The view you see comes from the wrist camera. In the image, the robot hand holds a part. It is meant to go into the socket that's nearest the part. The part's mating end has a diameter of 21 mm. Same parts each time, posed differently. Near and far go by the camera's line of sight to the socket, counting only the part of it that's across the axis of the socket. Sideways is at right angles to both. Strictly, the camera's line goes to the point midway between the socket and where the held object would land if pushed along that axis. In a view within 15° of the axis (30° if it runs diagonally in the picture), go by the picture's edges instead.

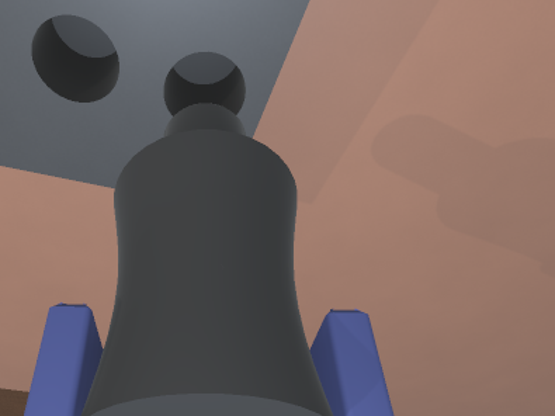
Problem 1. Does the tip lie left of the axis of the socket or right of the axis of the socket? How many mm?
0.0 mm

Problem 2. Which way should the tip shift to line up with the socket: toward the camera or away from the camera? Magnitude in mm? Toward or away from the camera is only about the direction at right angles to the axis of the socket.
0.0 mm

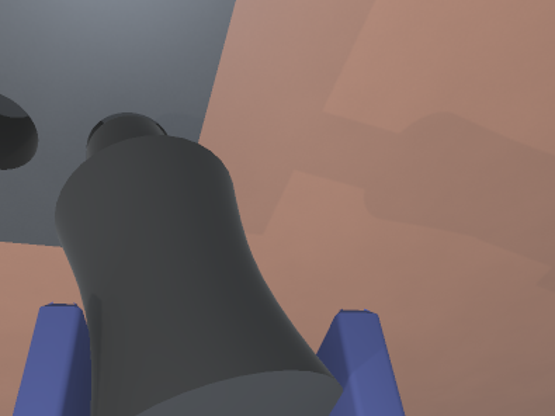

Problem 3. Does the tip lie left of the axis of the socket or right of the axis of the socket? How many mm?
left, 0.6 mm

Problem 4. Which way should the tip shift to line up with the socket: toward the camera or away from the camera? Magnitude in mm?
away, 5.0 mm

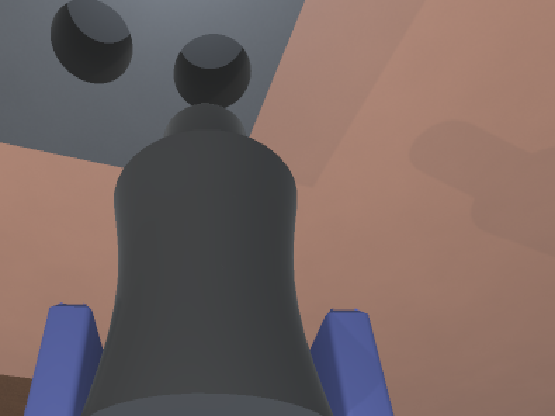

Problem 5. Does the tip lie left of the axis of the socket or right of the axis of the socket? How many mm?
left, 2.3 mm

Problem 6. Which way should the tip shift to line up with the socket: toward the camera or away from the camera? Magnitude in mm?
away, 1.0 mm

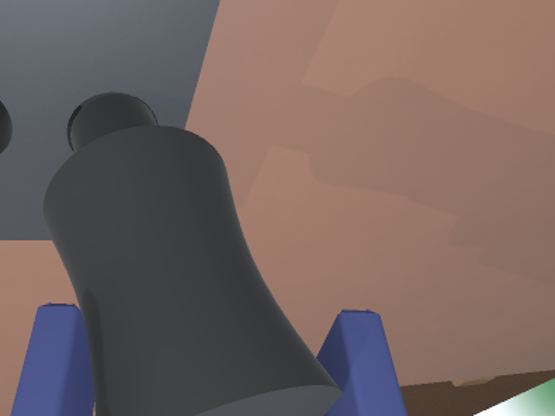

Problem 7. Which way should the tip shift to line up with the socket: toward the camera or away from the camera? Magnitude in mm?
away, 3.3 mm

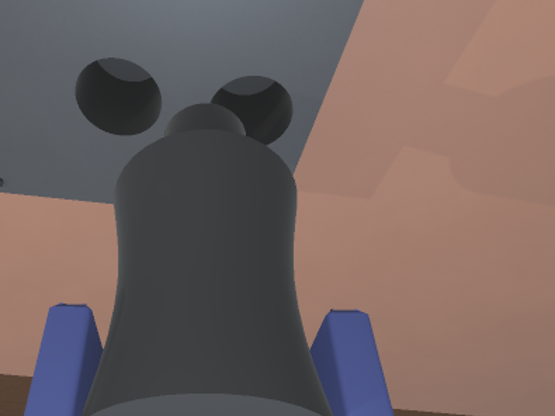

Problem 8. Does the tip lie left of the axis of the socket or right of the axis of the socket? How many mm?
left, 11.9 mm

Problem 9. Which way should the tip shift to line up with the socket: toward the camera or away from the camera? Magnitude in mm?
away, 3.3 mm

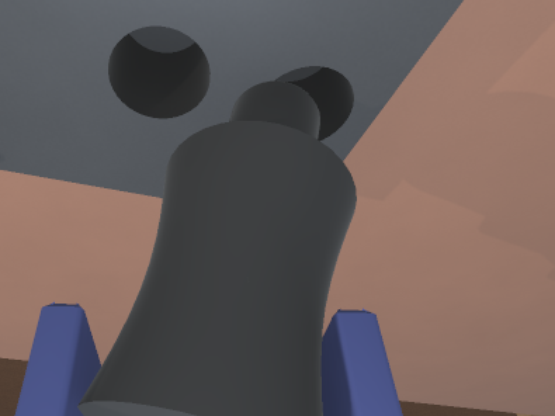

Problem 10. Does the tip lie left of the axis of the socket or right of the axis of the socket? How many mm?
left, 6.8 mm

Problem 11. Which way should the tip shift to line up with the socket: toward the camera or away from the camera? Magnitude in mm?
away, 2.2 mm

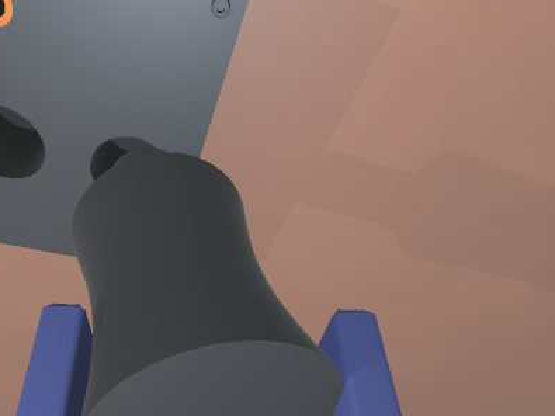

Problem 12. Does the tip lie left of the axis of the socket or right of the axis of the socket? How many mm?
right, 4.9 mm

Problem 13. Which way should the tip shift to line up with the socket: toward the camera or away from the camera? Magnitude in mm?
away, 4.1 mm

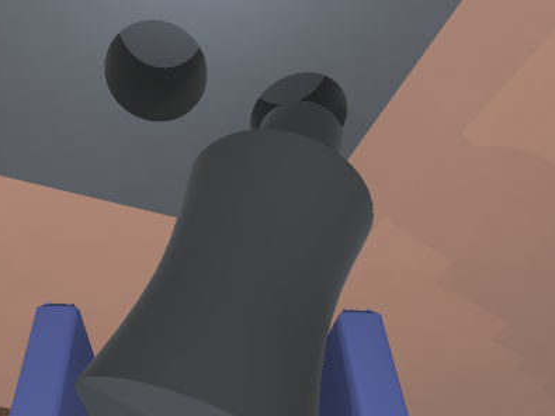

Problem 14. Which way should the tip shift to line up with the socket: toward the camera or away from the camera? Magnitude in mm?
toward, 3.1 mm
